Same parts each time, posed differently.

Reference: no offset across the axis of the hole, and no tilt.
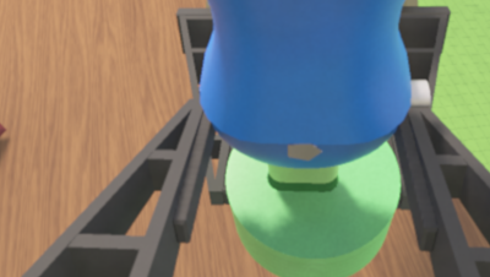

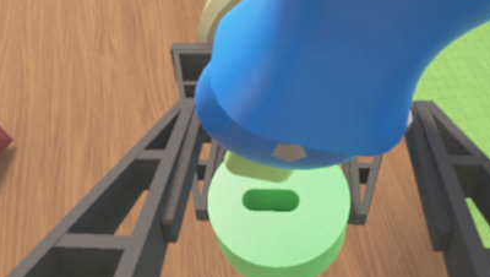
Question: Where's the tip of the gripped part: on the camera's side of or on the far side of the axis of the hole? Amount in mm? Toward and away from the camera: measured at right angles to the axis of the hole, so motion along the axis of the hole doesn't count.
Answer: 6.5 mm to the camera's side
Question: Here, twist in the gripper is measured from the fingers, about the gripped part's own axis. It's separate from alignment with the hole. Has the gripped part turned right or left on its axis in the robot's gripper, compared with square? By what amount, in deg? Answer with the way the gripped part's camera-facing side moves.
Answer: 0°
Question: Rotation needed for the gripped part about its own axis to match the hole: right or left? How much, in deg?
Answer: 0°
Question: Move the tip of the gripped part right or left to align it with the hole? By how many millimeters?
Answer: 2.5 mm right
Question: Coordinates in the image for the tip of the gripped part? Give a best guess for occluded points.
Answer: [257, 167]
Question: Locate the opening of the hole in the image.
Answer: [270, 199]
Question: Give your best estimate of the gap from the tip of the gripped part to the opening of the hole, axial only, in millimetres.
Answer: 30.6

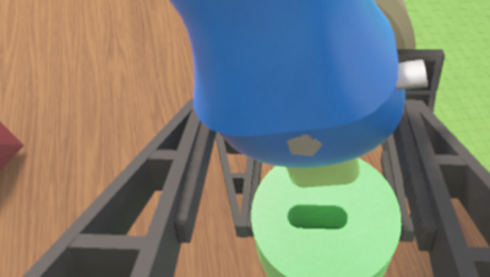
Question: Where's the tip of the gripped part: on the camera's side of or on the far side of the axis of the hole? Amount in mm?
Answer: 2.5 mm to the camera's side
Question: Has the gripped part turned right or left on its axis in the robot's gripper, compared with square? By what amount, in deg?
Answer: 0°
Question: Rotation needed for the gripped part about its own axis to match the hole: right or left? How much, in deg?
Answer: 0°
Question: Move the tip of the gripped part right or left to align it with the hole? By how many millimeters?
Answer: 1.0 mm left
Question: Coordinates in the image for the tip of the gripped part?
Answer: [325, 175]
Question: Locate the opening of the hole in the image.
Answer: [317, 216]
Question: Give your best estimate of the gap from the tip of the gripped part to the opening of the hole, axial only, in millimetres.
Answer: 28.4

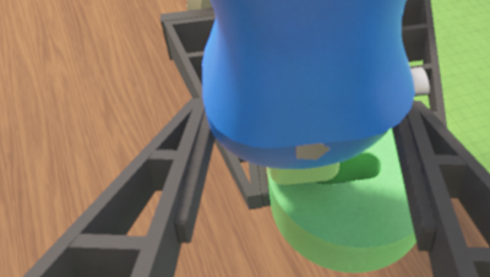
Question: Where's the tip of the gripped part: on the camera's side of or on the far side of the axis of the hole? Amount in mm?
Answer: 3.2 mm to the camera's side
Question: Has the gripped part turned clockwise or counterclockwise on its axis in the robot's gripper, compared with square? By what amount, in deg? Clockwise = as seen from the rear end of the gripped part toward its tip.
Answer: 8° counterclockwise
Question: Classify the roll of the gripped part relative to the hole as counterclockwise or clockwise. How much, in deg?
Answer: 2° clockwise
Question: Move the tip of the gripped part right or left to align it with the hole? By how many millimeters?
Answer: 9.6 mm right
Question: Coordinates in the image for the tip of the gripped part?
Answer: [303, 171]
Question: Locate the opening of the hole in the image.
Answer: [346, 168]
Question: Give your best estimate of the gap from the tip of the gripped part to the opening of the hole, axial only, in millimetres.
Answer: 1.7

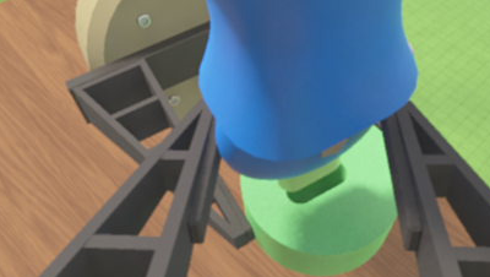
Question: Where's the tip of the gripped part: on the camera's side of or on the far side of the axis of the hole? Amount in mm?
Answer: 2.3 mm to the camera's side
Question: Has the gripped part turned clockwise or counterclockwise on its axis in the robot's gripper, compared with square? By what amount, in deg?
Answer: 32° counterclockwise
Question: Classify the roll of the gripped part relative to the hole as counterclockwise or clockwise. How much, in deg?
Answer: 0°
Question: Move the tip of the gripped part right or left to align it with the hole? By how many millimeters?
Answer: 2.2 mm right
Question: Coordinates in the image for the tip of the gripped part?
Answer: [308, 170]
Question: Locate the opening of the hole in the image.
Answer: [316, 181]
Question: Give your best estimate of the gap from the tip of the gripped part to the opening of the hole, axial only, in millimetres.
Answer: 10.0

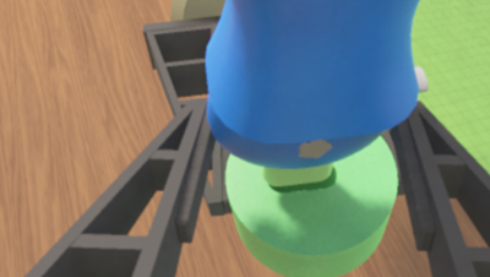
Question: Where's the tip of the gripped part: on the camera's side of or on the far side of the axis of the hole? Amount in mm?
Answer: 1.4 mm to the camera's side
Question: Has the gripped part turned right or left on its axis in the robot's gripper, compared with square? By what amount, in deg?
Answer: 12° right
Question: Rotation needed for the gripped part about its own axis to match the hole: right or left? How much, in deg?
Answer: 3° left
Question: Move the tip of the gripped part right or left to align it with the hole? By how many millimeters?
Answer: 1.3 mm right
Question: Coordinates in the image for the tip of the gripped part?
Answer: [296, 172]
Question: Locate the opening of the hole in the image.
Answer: [302, 177]
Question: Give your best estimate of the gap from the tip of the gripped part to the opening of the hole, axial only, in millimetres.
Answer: 4.7
